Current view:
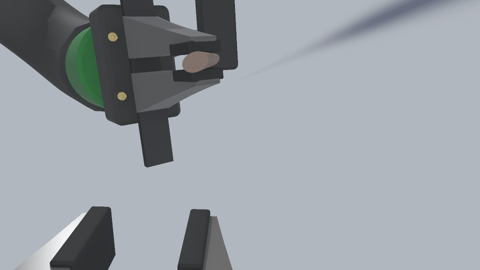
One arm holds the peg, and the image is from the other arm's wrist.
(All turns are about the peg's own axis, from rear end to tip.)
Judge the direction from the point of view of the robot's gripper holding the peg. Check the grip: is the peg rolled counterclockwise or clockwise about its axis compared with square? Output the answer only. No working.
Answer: Clockwise

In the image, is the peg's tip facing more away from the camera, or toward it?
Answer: Toward

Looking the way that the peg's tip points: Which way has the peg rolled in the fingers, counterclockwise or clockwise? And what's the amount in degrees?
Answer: 20° clockwise
